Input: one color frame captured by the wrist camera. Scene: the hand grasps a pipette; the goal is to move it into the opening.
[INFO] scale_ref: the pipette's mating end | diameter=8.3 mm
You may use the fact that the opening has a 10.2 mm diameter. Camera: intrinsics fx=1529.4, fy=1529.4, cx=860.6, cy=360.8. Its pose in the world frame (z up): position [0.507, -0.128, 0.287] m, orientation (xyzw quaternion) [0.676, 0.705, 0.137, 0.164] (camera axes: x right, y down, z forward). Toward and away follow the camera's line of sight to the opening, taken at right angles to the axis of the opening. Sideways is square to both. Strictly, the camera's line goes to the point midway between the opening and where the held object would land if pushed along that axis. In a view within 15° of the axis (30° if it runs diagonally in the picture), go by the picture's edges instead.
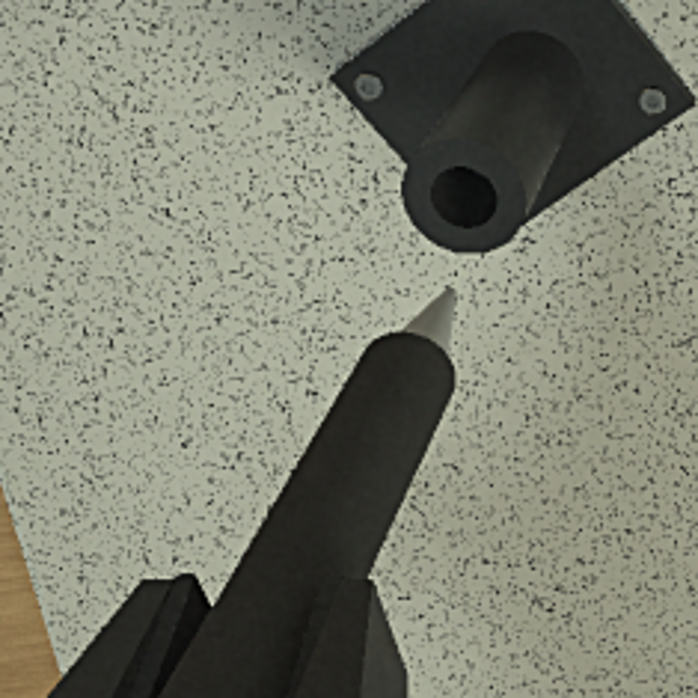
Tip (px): [450, 293]
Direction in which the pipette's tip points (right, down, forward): [0.00, -0.49, 0.87]
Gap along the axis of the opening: 39.0 mm
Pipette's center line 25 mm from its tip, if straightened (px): [399, 387]
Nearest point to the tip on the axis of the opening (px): [396, 311]
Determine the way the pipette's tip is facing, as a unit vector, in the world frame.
[-0.08, -0.05, -1.00]
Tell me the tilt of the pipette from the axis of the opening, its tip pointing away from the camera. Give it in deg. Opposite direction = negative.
-1
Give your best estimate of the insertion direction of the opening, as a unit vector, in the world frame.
[-0.07, -0.05, -1.00]
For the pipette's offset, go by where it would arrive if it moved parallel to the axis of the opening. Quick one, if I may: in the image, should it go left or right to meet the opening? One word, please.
left
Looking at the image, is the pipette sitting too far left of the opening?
No
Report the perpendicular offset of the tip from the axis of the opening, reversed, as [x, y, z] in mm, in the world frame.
[3.0, -7.3, 0.2]
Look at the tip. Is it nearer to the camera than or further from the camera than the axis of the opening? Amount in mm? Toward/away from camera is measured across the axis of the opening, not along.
6.3 mm nearer
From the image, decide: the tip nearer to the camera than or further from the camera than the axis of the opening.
Nearer
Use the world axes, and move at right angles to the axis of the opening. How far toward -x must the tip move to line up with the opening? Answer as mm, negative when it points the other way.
-3.0
